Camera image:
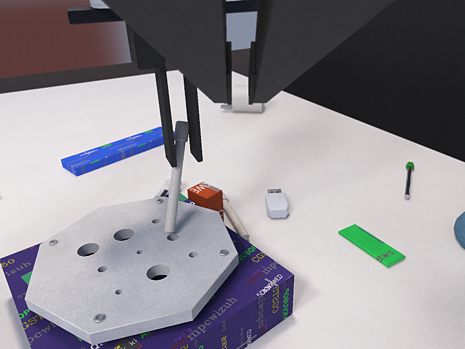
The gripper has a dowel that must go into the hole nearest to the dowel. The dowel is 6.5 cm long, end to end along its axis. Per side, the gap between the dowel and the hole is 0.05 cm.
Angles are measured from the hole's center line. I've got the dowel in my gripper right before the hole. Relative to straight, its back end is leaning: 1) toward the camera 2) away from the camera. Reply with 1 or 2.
2

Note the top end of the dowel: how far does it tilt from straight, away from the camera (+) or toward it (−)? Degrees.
29°

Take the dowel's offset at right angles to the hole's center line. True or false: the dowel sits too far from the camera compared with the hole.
True

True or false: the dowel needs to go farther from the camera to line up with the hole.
False

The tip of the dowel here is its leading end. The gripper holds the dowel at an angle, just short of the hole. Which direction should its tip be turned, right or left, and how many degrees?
Right, 15 degrees

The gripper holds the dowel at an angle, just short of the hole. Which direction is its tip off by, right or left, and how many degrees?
Left, 15 degrees

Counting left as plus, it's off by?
1.9 mm

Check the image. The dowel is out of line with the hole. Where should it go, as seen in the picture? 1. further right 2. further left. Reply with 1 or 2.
1
